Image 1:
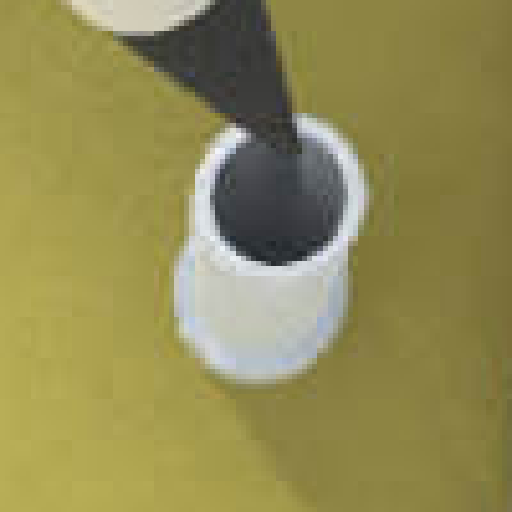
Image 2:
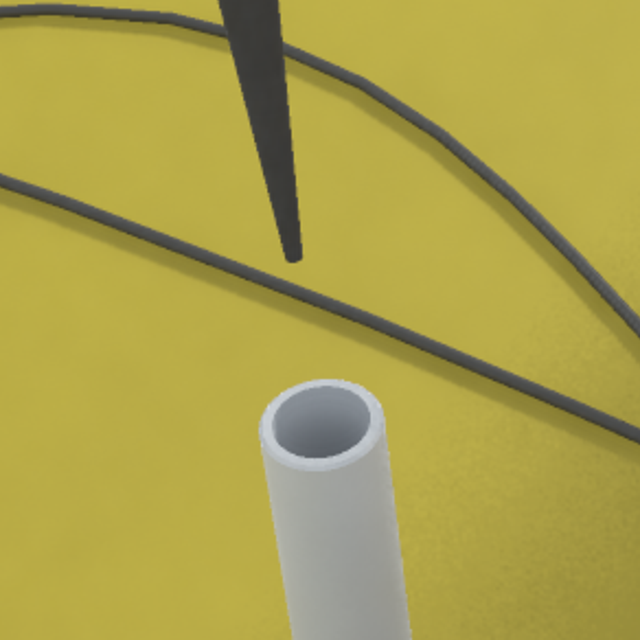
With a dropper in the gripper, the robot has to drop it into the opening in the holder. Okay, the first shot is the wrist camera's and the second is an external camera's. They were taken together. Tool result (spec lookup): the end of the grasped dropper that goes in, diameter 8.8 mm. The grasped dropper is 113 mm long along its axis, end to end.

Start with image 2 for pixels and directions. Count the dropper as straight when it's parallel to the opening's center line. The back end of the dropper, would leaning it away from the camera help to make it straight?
No
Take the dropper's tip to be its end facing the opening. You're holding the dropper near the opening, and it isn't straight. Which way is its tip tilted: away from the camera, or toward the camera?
toward
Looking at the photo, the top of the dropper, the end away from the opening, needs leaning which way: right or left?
right
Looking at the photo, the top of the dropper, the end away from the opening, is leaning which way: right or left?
left
